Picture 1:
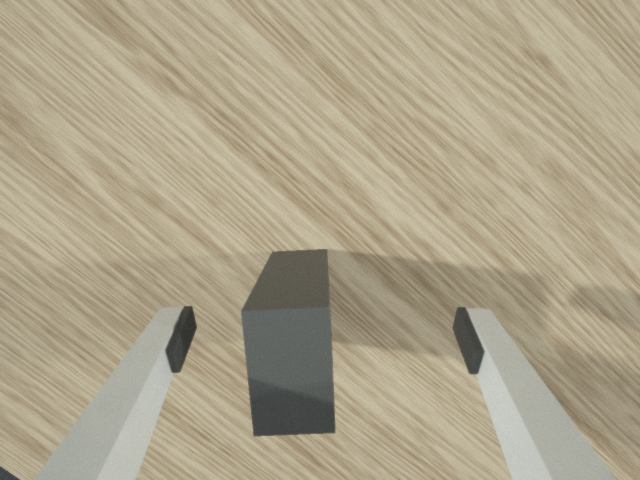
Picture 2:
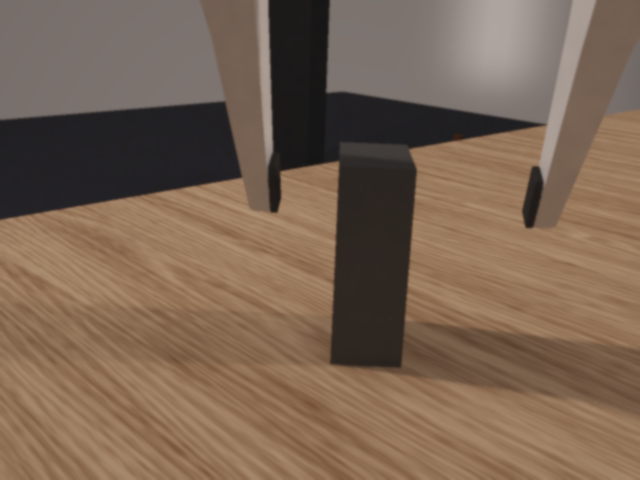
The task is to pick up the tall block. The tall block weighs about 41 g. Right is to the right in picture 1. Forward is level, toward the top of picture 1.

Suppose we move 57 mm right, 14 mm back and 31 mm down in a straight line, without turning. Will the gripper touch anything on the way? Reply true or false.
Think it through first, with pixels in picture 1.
Path of the gripper's tip: (324, 316) to (477, 318)
Height above the table: 41 mm to 10 mm
After 22 mm, a finger hits the tall block at (263, 308).
Answer: true
